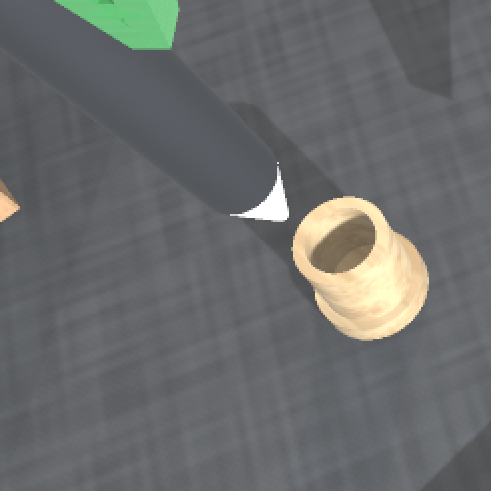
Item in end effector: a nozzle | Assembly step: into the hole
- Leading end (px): (282, 214)
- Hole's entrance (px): (340, 240)
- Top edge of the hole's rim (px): (346, 207)
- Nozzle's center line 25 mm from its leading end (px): (227, 166)

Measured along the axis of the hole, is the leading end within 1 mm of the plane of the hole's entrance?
No
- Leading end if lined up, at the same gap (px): (267, 140)
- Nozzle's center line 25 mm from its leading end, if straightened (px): (225, 143)
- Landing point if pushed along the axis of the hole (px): (355, 305)

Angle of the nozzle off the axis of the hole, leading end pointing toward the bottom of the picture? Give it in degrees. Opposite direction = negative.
-8

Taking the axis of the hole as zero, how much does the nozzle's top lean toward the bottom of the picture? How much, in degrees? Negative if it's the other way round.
8

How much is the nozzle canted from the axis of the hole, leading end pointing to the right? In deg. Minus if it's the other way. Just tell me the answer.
-2

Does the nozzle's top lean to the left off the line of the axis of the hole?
No

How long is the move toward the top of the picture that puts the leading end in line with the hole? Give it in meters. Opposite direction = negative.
0.0136

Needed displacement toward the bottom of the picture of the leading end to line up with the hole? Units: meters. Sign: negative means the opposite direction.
-0.0136
